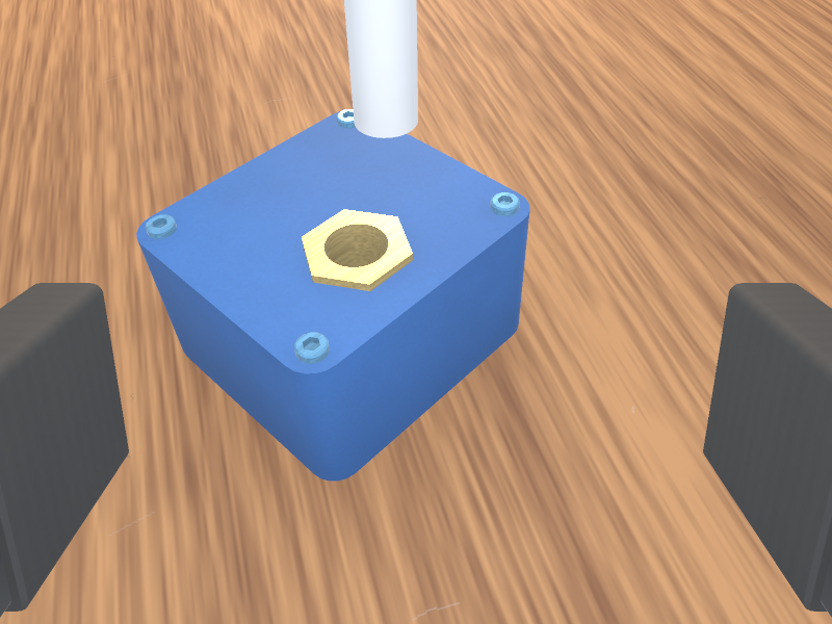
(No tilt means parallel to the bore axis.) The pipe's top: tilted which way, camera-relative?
Away from the camera.
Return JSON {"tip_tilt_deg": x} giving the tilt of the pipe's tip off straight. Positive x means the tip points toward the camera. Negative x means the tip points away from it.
{"tip_tilt_deg": 2}
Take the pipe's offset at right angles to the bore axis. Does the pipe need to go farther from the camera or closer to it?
Closer to the camera, by 11.1 mm.
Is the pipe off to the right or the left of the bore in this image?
The right
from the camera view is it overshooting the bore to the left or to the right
to the right
